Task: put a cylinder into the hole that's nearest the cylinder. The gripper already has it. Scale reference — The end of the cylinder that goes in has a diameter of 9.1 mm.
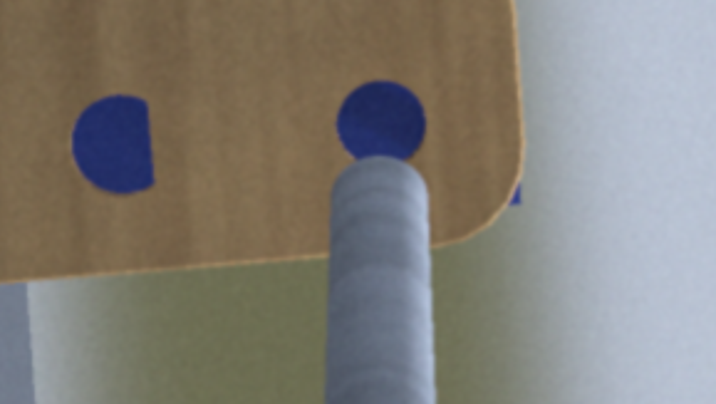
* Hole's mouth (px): [381, 125]
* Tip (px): [378, 197]
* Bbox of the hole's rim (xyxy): [336, 80, 426, 169]
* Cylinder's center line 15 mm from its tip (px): [379, 287]
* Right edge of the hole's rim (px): [426, 124]
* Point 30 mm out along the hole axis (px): [389, 176]
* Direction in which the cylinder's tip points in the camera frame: [-0.05, -0.45, 0.89]

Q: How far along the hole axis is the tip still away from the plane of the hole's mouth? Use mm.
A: Can't tell exactly from nearly end-on: roughly 7 to 34 mm. A look from the side would settle it.
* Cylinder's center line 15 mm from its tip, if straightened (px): [382, 229]
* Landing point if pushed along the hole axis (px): [373, 156]

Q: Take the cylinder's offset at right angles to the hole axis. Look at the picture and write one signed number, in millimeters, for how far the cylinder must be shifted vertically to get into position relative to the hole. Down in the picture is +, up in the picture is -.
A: -3.3 mm

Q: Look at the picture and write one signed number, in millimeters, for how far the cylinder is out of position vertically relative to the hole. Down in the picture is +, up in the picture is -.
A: +3.3 mm

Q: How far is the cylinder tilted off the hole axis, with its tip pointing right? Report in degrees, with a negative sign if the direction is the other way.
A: +1

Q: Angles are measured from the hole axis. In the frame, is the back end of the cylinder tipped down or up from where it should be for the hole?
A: down

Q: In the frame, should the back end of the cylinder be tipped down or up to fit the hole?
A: up
